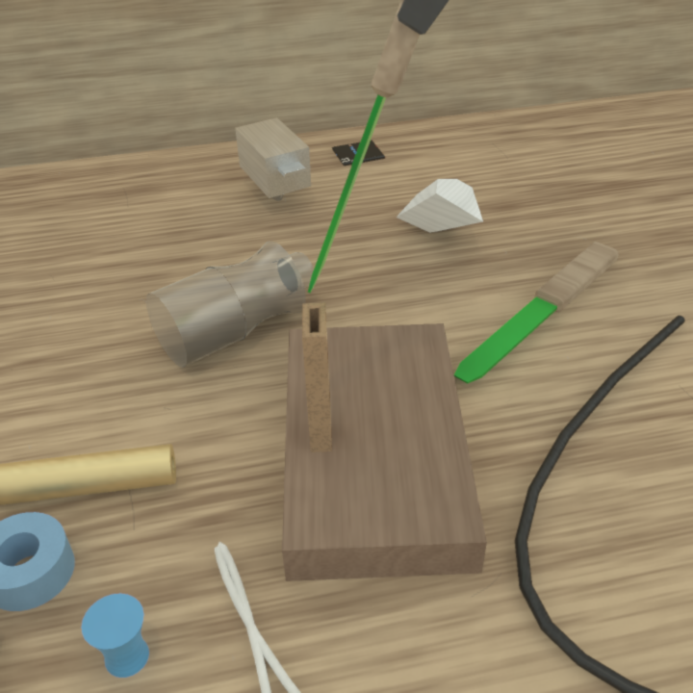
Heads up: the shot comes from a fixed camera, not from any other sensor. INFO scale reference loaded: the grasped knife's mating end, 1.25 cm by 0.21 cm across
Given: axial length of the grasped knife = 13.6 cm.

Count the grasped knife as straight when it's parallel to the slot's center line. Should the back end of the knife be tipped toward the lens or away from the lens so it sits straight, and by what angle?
Toward the lens, 9°
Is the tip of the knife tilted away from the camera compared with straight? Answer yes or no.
no
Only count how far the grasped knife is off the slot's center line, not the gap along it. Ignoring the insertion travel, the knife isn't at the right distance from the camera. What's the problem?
It's too far from the camera.
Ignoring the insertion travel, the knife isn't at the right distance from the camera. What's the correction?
Bring it closer to the camera.
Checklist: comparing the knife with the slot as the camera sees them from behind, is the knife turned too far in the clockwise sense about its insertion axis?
Yes
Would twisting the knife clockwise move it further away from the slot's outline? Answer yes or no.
Yes
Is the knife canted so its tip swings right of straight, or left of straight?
Left
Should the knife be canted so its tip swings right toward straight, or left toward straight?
Right
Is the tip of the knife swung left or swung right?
It's swung left.
